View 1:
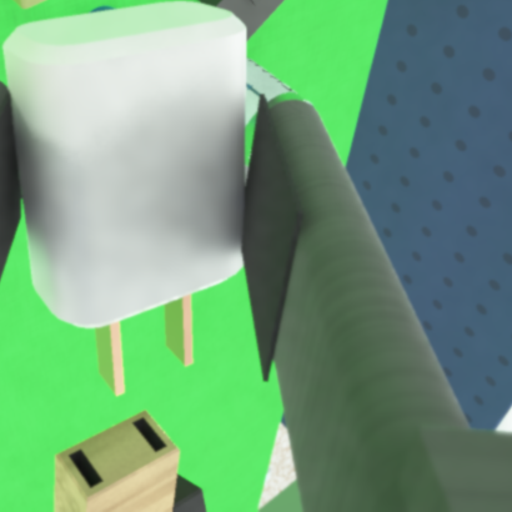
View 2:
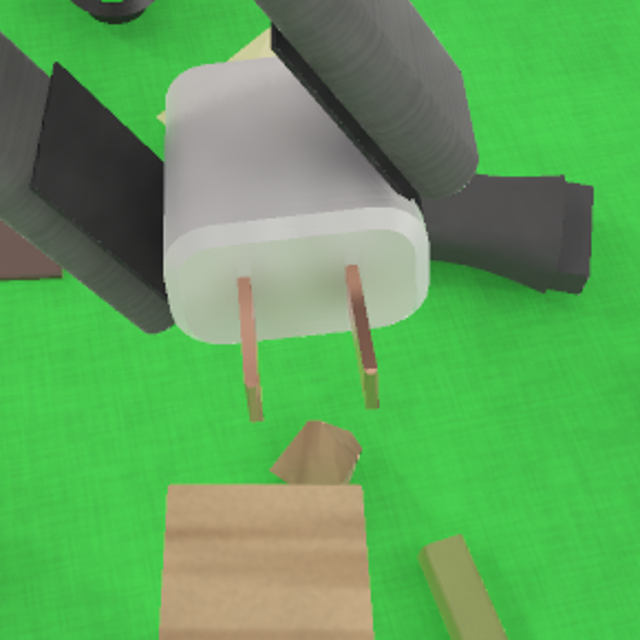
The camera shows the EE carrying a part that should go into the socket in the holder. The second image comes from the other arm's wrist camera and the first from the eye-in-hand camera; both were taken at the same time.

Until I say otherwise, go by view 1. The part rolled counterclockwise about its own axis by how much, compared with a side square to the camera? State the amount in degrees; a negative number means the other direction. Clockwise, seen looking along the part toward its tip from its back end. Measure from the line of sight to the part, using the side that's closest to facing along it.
27

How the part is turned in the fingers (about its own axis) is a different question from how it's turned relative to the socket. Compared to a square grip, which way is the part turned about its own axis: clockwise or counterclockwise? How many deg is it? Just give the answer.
30 degrees counterclockwise

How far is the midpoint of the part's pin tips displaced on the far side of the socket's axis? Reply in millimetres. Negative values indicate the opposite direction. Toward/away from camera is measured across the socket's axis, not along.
4.3

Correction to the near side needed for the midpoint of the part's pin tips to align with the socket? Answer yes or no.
Yes

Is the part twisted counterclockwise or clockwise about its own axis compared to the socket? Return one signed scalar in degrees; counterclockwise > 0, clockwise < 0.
-6

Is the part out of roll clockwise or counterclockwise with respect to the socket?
Clockwise

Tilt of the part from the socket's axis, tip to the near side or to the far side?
Near side

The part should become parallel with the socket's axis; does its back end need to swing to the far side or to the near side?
Near side

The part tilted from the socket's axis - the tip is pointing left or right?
Right

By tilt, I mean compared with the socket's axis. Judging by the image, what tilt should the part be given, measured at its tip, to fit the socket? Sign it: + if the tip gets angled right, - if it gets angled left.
-7°

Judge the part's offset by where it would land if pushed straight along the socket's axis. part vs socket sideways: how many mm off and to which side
3.5 mm, right

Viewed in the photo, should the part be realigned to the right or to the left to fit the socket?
Left
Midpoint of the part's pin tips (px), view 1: [146, 369]
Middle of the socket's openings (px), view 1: [118, 450]
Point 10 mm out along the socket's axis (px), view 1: [121, 407]
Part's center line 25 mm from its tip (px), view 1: [138, 236]
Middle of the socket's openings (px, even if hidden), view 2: [264, 510]
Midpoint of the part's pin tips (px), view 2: [313, 398]
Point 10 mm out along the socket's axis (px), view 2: [263, 424]
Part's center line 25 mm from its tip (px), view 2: [294, 250]
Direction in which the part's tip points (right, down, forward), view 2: [0.05, 0.64, -0.77]
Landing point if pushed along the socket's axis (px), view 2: [318, 517]
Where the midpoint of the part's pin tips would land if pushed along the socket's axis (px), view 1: [140, 431]

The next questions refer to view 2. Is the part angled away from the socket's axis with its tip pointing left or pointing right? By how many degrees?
3 degrees right
